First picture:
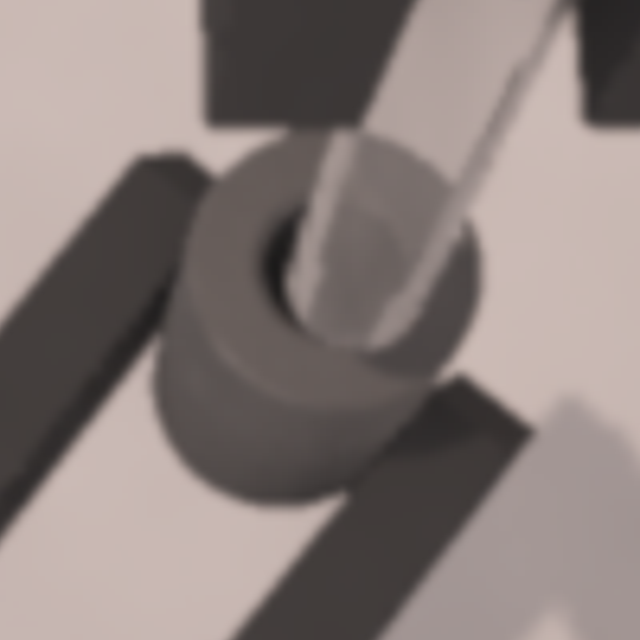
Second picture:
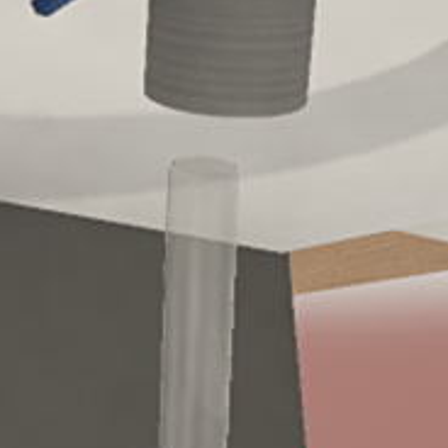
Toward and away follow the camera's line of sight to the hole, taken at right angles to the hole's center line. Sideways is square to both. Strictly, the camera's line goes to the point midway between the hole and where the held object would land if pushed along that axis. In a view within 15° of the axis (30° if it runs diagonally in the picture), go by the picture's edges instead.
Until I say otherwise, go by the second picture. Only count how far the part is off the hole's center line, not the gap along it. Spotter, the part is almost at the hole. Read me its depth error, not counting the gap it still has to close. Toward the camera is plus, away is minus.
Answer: +4 mm

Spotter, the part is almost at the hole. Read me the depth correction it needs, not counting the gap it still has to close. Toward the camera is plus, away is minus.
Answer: -4 mm

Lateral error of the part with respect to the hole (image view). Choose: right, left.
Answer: Left

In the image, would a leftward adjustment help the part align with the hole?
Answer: No

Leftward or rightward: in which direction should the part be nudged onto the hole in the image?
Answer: Rightward

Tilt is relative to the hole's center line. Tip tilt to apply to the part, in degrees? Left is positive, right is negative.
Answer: -2°

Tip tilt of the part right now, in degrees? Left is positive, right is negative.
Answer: +2°

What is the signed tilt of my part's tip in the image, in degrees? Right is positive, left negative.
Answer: -2°
